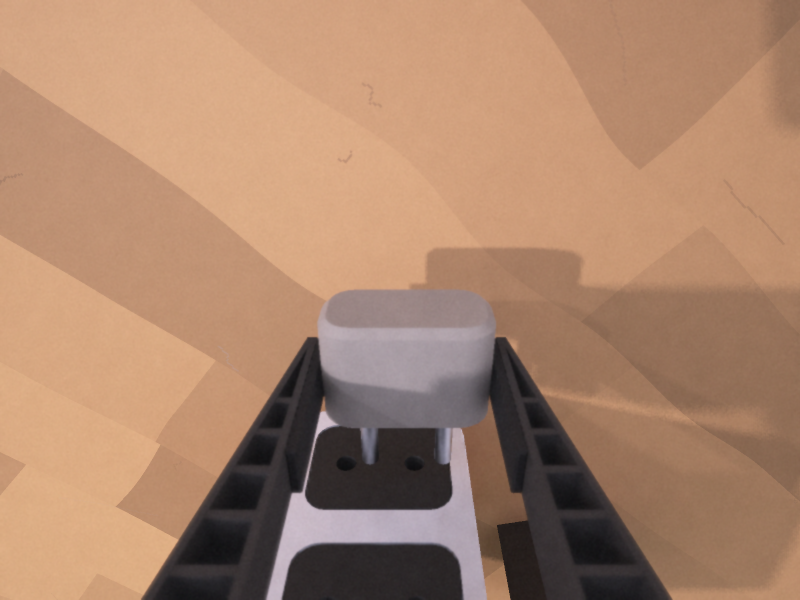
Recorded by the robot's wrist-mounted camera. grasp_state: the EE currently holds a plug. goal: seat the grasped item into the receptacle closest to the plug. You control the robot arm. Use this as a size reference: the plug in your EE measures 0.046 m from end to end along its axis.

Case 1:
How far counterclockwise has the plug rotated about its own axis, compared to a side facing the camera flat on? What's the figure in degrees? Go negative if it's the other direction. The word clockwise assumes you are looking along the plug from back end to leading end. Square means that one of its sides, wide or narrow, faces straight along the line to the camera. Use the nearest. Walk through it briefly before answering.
Across its leading end, its midline runs from [362, 459] to [450, 459]
Square to the camera, that would run from [362, 459] to [450, 459]
So it's rolled about 0°
=> 0
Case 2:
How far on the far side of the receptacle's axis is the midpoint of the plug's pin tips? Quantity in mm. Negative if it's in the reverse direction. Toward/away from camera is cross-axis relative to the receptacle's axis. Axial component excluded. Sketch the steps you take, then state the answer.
Leading end at [406, 459], receptacle at [380, 463]
Gap along the axis ≈ 6.5 mm
Pushed straight in, it lands at [406, 477]
Its miss has a component of 14.7 px towards the camera
Scale that way ≈ 2.81 px/mm
Offset = 14.7 / 2.81 = 5.2 mm
=> -5.2
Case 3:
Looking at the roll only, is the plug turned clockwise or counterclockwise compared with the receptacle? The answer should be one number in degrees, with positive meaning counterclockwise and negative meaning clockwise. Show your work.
Across its leading end, its midline runs from [362, 459] to [450, 459]
Matched to the receptacle, that would run from [362, 459] to [450, 459]
So it's rolled about 0°
=> 0
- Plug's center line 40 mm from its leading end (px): [406, 330]
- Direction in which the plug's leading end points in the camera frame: [0.00, 0.88, 0.47]
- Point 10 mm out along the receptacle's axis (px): [379, 436]
